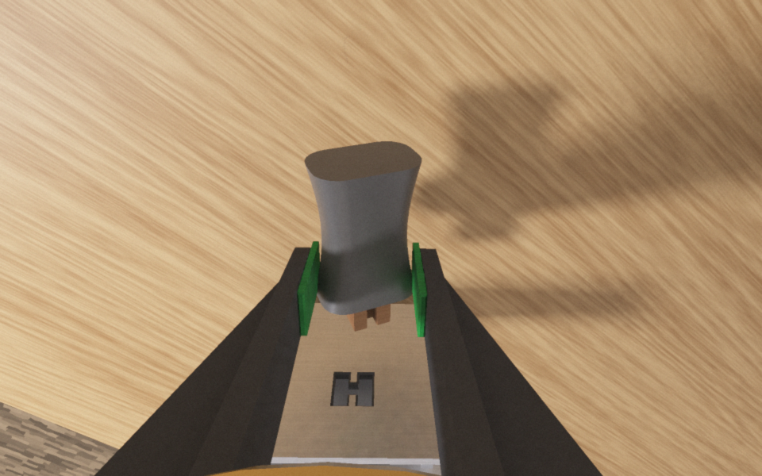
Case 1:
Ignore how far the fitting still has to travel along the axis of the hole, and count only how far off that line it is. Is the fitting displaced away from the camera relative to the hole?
Yes
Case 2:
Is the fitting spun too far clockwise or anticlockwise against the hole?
anticlockwise
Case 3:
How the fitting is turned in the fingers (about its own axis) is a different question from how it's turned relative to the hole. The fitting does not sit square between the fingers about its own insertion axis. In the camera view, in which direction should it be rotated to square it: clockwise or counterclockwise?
Clockwise
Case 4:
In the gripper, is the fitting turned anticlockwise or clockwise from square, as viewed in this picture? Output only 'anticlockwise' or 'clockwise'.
anticlockwise
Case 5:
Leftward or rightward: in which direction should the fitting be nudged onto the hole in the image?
Leftward
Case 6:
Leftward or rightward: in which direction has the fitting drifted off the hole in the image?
Rightward
